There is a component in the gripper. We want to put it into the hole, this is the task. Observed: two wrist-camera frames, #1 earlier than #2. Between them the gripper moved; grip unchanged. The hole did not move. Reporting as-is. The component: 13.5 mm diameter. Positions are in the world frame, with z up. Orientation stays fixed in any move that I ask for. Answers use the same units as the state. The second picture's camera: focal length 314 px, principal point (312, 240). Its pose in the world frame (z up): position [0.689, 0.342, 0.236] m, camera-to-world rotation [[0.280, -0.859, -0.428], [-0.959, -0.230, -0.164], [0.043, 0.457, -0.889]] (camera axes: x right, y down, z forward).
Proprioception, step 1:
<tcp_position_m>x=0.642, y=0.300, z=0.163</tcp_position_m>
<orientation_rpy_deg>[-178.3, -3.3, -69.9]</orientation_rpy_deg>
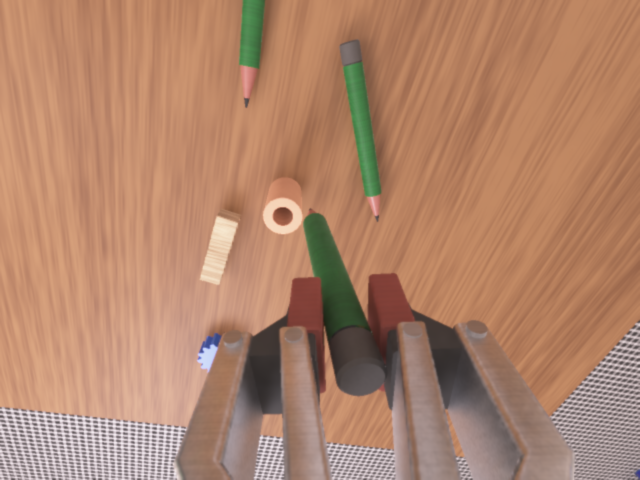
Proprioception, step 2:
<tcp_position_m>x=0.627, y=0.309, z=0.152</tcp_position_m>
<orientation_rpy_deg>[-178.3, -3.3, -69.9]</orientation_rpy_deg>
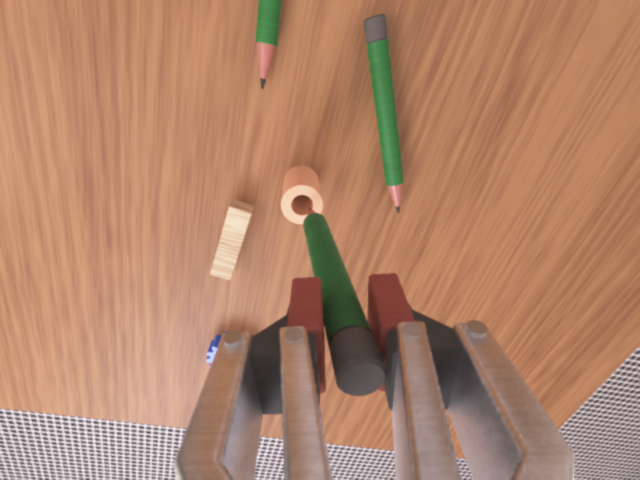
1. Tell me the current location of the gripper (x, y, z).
x=0.627, y=0.309, z=0.152
